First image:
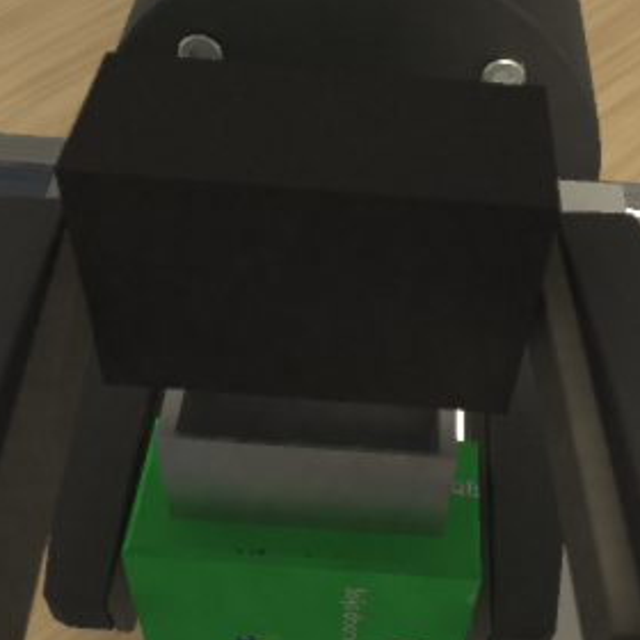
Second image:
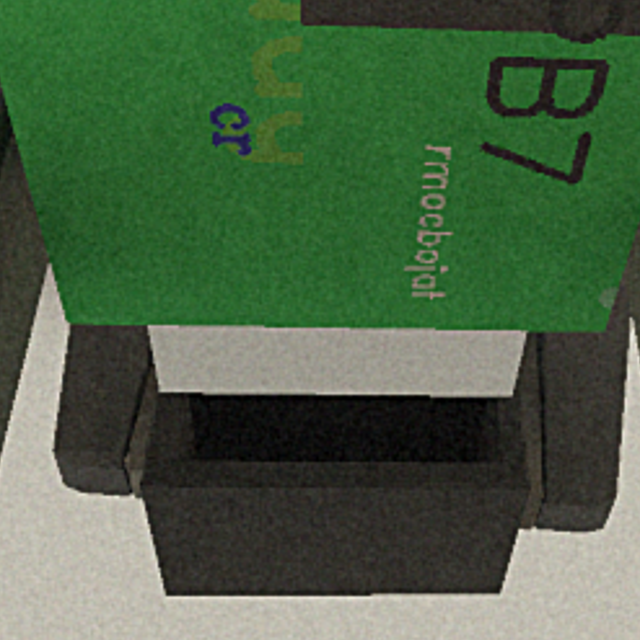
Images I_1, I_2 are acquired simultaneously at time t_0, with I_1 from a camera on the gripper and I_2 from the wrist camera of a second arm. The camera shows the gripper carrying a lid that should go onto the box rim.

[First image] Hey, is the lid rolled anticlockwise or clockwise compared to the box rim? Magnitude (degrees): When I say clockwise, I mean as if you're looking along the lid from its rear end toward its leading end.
0°
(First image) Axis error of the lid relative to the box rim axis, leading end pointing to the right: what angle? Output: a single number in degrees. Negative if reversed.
0
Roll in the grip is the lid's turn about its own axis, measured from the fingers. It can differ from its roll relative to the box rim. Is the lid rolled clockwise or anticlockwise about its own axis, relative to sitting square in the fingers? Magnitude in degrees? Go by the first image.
Clockwise, 5°
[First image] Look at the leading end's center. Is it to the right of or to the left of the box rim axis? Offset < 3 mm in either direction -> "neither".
neither
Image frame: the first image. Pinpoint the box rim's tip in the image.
(311, 409)
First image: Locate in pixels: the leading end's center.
(314, 338)
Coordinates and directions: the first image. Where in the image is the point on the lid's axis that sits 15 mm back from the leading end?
(317, 172)
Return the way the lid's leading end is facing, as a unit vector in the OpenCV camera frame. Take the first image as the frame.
[-0.06, 0.68, 0.73]
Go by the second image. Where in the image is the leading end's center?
(339, 412)
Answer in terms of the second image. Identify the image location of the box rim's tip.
(338, 347)
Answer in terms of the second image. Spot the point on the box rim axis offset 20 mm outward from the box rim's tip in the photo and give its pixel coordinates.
(335, 489)
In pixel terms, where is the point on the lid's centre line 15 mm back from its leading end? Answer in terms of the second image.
(336, 508)
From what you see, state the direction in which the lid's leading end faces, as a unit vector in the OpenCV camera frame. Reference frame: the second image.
[0.06, -0.71, -0.70]
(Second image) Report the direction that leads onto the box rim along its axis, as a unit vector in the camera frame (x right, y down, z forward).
[0.06, -0.71, -0.70]
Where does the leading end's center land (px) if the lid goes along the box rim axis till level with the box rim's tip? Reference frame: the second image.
(341, 345)
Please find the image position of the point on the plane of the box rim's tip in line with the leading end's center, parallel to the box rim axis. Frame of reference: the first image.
(313, 410)
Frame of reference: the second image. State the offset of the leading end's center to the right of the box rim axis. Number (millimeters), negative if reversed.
0
